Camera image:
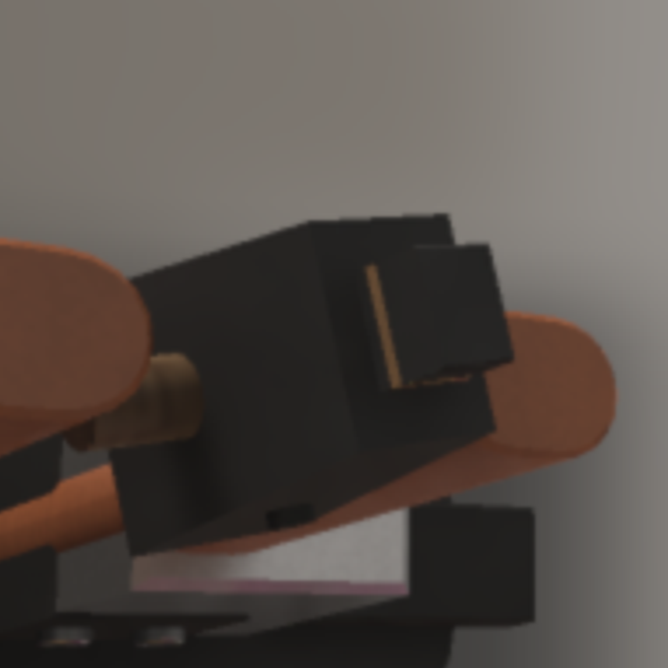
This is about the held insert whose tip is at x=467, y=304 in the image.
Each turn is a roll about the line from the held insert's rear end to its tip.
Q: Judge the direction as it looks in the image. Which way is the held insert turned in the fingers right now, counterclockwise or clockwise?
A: Counterclockwise

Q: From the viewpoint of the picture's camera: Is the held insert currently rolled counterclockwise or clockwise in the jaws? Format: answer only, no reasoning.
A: Counterclockwise

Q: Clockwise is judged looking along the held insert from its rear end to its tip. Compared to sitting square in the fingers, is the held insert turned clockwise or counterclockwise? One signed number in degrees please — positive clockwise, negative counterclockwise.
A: 12.9

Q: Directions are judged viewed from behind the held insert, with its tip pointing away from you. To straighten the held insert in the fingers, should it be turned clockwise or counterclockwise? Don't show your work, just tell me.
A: Counterclockwise
